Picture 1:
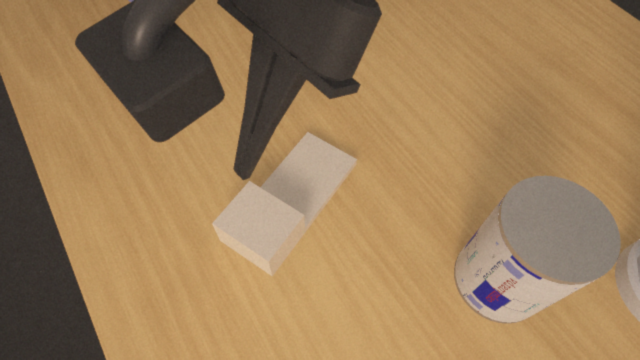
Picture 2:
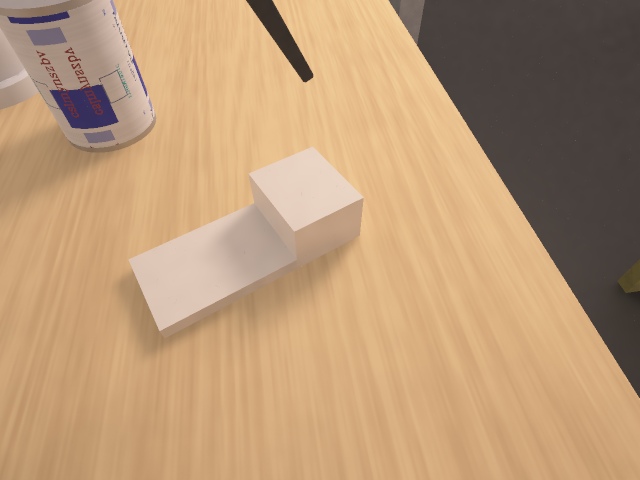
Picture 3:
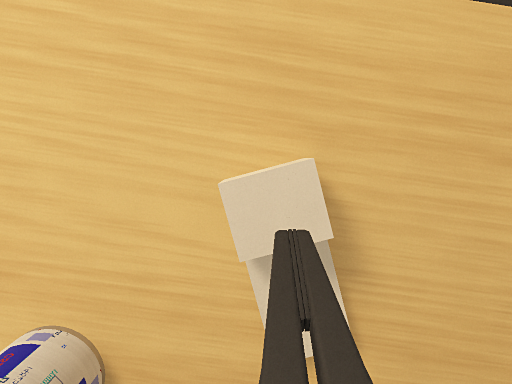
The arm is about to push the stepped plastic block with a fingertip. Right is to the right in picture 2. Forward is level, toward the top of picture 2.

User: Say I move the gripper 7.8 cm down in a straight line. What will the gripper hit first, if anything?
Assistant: The stepped plastic block
